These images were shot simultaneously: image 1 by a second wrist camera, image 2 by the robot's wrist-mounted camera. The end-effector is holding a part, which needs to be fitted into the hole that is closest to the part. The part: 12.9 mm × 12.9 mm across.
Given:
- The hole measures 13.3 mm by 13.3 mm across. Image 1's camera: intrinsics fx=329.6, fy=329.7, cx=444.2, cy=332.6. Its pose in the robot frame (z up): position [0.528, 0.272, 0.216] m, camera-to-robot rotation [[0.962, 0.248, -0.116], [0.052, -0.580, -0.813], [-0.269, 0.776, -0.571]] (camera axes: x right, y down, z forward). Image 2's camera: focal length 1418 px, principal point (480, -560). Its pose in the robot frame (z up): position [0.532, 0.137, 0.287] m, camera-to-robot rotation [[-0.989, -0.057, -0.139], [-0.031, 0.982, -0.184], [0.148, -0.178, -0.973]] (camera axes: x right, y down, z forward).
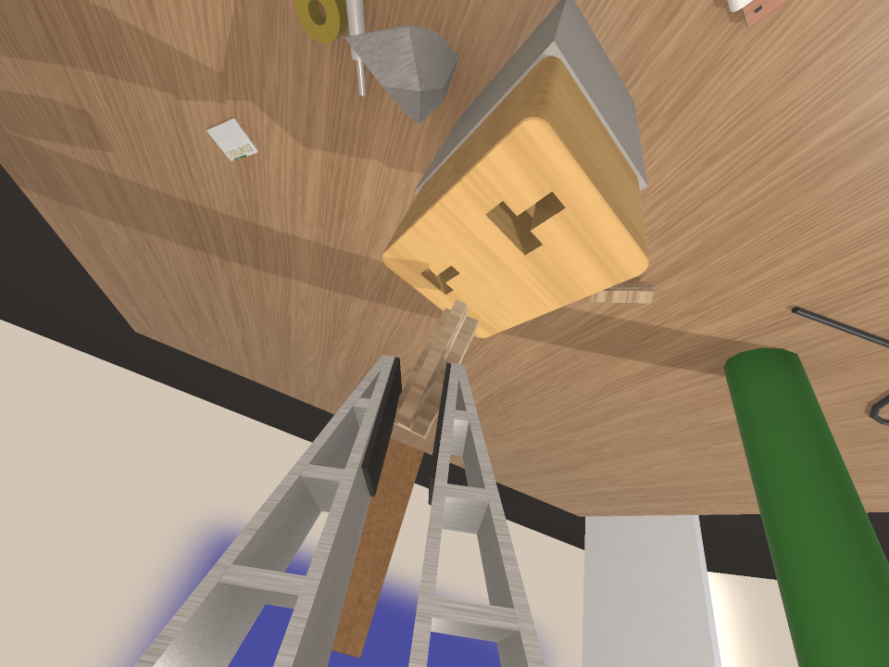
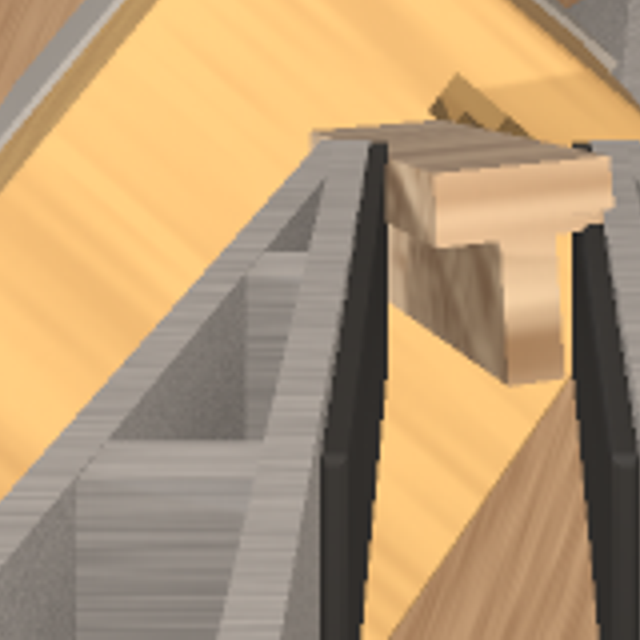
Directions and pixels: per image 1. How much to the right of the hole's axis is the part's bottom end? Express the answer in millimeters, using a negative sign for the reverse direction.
10.2
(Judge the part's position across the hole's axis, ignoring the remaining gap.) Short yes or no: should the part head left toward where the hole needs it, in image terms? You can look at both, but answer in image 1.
Yes
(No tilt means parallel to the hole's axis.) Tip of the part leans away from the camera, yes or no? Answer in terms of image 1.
No
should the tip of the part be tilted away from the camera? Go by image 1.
yes
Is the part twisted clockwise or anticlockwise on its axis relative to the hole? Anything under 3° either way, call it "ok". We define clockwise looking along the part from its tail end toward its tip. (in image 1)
anticlockwise
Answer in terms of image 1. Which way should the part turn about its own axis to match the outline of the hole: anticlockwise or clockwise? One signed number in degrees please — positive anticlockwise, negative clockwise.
-40
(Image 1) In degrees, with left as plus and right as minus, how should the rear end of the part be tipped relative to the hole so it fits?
-7°
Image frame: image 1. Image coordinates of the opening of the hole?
(444, 277)
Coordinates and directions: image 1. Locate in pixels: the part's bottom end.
(461, 311)
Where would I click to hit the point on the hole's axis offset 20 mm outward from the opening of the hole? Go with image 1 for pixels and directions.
(428, 317)
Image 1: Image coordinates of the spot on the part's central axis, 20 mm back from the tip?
(437, 360)
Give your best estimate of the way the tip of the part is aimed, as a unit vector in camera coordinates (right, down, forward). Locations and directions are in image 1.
[0.42, -0.83, 0.37]
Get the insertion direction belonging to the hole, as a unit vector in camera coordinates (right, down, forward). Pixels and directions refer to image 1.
[0.27, -0.78, 0.57]
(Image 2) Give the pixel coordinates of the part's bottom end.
(377, 200)
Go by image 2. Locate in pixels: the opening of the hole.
(465, 167)
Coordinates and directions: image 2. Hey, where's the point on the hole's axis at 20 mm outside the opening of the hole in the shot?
(495, 238)
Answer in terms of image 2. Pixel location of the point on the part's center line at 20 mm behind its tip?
(435, 227)
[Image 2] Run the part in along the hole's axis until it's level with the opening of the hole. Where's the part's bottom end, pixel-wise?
(368, 157)
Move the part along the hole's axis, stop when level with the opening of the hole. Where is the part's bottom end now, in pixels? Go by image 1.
(470, 285)
